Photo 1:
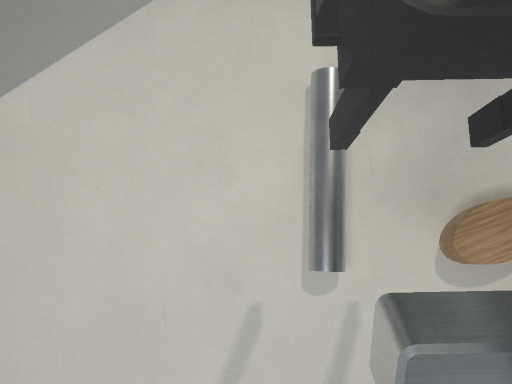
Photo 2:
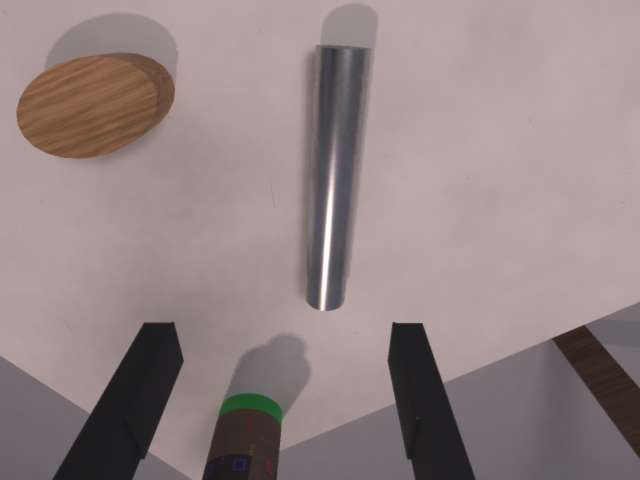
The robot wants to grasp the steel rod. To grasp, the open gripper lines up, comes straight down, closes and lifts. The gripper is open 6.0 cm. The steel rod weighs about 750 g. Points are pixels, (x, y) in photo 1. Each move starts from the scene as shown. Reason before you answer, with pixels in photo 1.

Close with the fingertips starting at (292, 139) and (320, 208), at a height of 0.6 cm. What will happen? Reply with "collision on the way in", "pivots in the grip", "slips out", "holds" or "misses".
Way in: a finger hits the steel rod at (330, 203).
Answer: collision on the way in

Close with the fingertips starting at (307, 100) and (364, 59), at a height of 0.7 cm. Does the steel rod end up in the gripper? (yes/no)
Way in: a finger hits the steel rod at (315, 100).
Answer: no

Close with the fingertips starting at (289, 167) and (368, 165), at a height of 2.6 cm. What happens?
Way in: clear.
The fingers overlap it by 0.2 cm from their tips.
They meet a corner or a slope.
That's too steep for friction to hold.
Answer: It slips out of the fingers as they lift.
